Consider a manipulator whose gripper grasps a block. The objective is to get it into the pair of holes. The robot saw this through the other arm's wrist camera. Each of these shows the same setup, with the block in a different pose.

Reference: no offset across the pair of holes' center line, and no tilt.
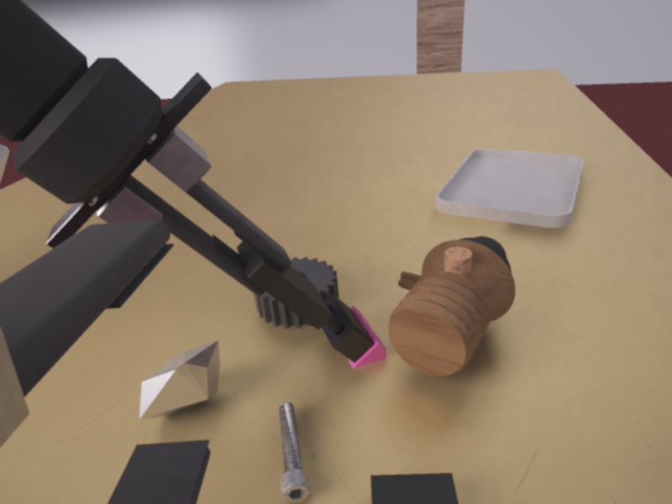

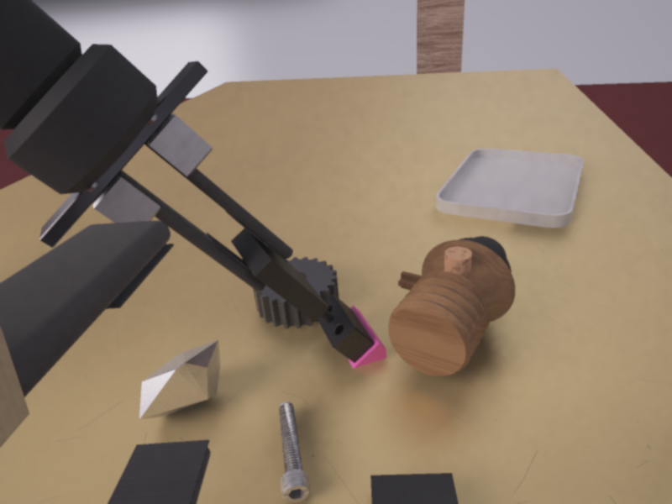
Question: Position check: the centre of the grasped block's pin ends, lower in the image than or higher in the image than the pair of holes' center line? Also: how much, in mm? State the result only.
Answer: higher, 1 mm
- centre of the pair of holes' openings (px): (333, 319)

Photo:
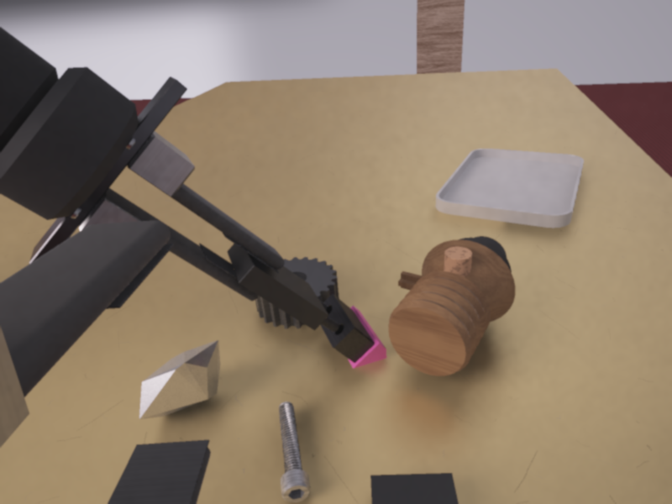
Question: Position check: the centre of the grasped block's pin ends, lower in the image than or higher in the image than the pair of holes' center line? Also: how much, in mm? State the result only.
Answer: 0 mm
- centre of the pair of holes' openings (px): (333, 319)

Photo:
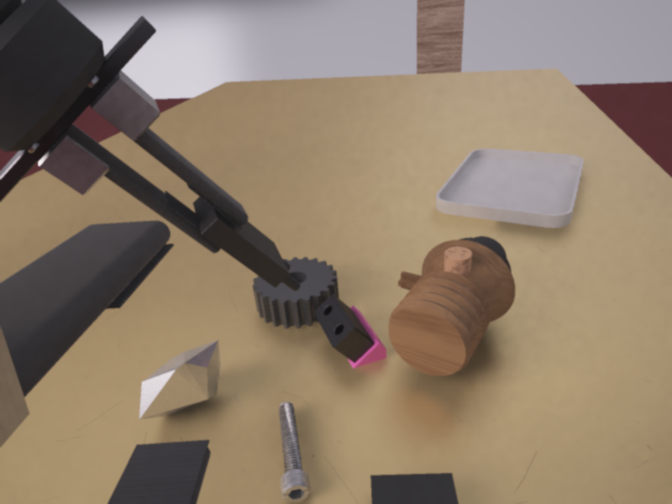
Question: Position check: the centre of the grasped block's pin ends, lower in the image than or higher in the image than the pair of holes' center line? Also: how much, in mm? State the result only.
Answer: higher, 4 mm
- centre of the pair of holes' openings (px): (333, 319)

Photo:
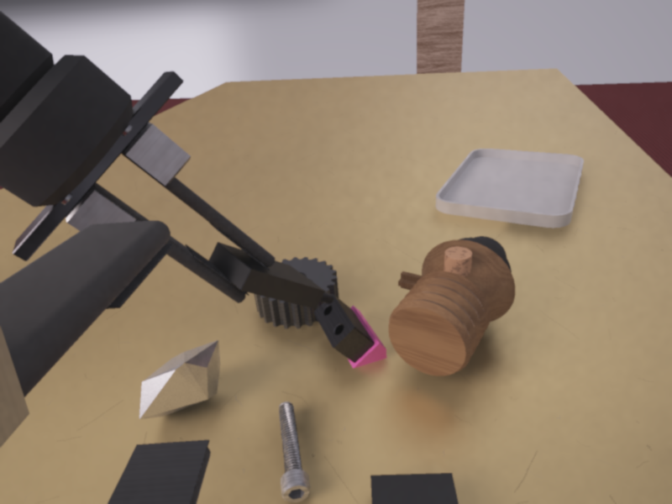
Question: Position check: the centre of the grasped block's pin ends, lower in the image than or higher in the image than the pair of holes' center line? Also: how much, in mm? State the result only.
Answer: higher, 8 mm
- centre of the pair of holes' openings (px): (333, 319)

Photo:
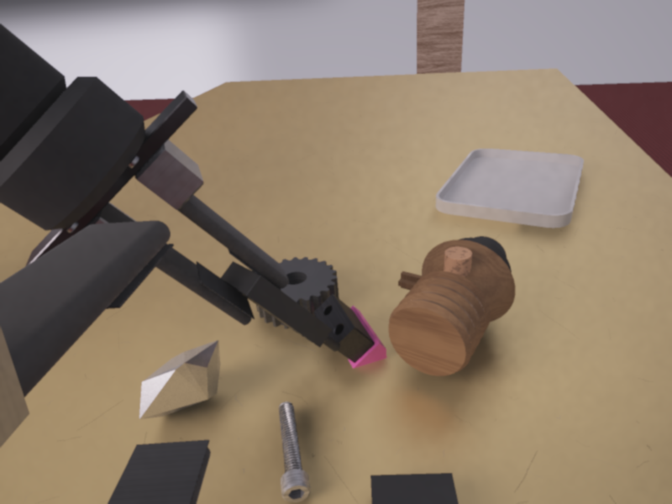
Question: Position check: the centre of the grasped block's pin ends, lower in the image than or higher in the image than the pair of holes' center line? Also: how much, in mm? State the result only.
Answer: lower, 12 mm
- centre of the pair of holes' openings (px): (333, 319)

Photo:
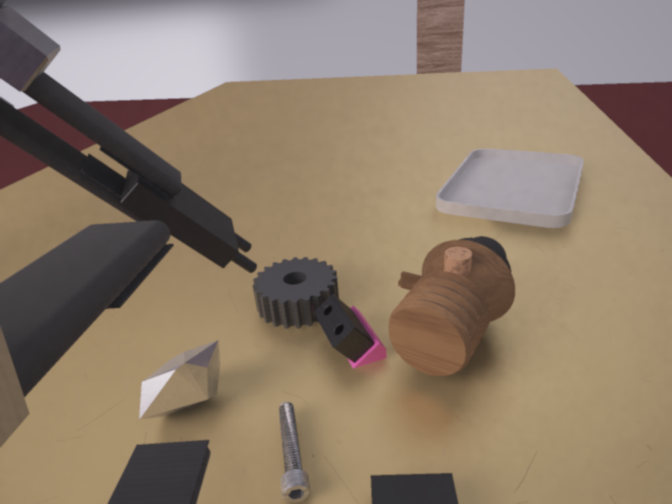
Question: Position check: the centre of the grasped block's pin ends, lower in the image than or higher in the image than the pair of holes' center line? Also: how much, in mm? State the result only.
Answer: lower, 1 mm
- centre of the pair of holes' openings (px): (333, 319)

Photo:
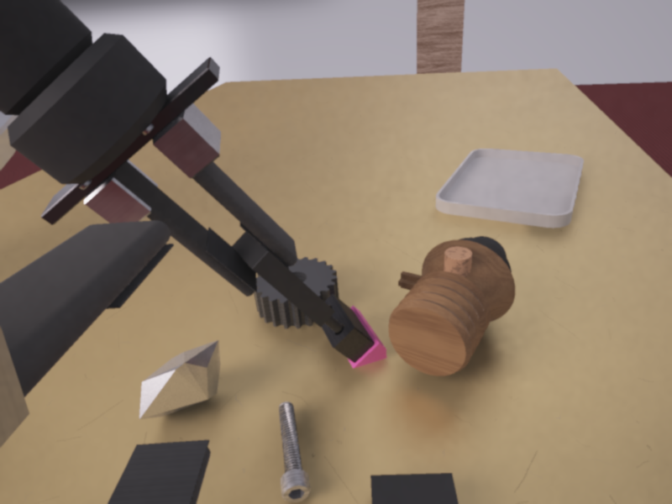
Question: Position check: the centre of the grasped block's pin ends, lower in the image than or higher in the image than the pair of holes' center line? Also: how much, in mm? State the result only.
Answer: lower, 1 mm
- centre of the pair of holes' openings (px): (333, 319)
